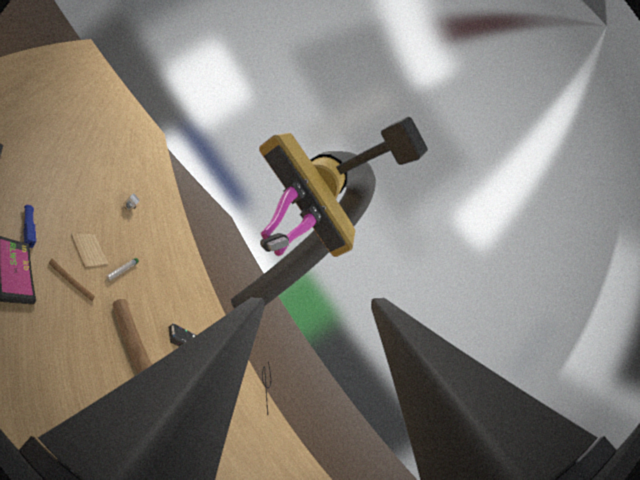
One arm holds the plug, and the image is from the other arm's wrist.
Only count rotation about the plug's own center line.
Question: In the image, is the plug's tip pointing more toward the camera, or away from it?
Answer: Toward

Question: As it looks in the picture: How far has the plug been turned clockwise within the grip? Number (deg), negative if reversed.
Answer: 18

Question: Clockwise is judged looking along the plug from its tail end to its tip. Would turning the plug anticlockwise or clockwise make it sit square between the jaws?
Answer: Clockwise
